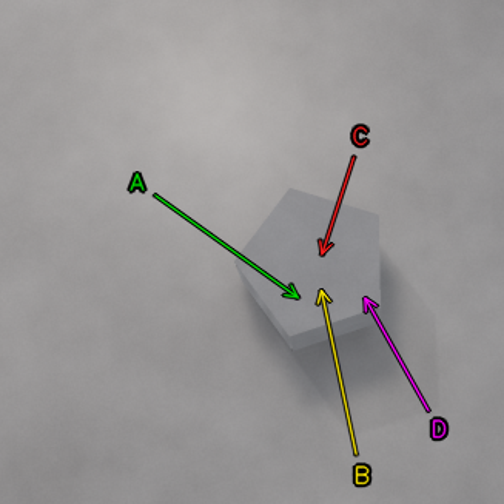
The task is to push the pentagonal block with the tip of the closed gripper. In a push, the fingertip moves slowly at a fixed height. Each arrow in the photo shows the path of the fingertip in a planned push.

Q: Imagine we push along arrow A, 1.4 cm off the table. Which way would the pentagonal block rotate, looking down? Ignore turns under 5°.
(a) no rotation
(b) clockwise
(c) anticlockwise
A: c
